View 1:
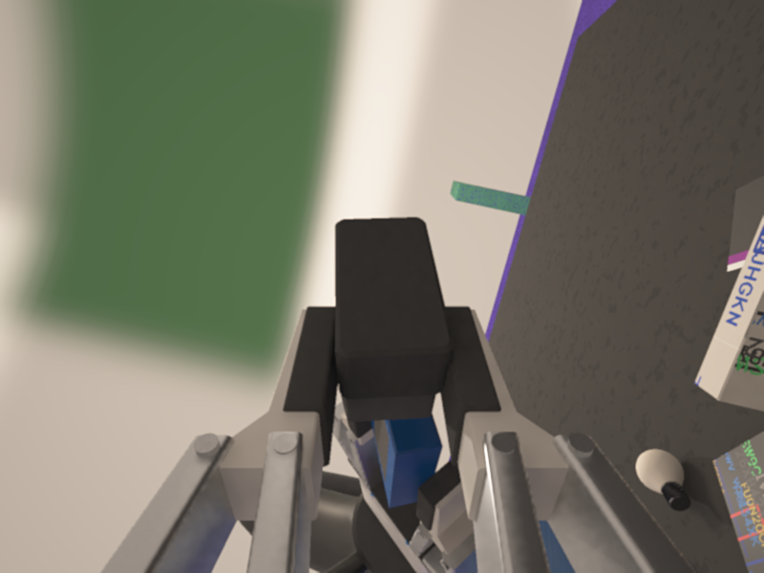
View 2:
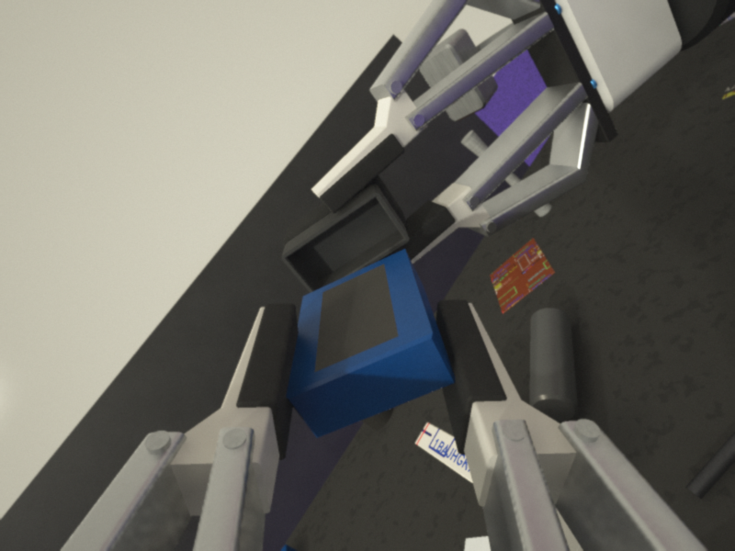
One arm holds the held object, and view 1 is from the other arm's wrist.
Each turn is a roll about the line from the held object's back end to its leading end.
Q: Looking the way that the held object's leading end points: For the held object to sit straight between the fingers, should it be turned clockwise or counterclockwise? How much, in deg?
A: 26° clockwise

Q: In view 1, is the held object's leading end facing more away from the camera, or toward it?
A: Toward

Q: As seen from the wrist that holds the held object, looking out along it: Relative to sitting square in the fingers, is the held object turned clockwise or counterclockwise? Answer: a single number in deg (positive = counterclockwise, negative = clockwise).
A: 26

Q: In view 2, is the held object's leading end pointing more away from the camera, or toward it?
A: Away

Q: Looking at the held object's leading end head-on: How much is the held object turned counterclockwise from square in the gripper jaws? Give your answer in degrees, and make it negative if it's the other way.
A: -26
